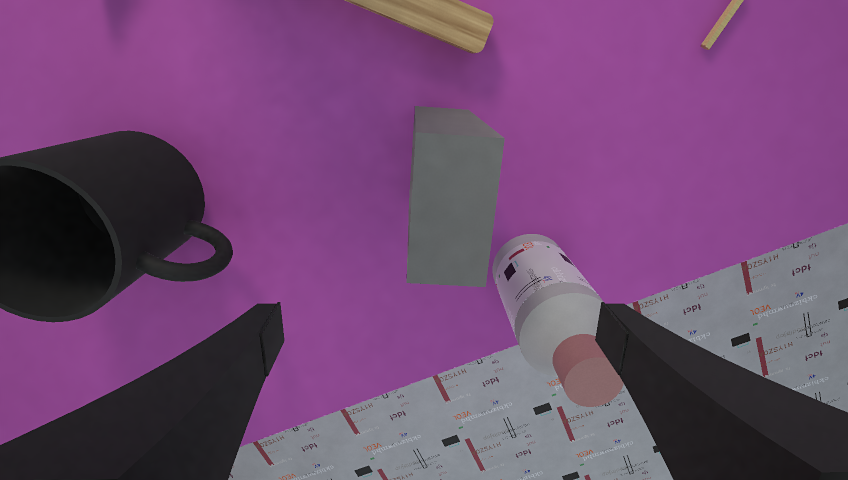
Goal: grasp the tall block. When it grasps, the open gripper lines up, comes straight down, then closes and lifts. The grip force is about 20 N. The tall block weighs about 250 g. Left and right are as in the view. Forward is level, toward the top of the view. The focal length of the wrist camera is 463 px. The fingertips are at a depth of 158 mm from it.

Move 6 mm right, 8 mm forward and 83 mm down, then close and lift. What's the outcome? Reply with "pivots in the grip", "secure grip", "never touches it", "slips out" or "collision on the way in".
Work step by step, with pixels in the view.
Open fingertips: (337, 221) and (551, 222)
Their height above the table: 86 mm
Way in: clear.
The fingers overlap it by 40 mm from their tips.
Width at the pads: 34 mm
Once gripped, the pads press on it head-on.
Weight: about 250 g
Center of mass: (443, 179), 17 mm horizontally from the middle of where it's gripped
The pads can hold that.
Answer: secure grip
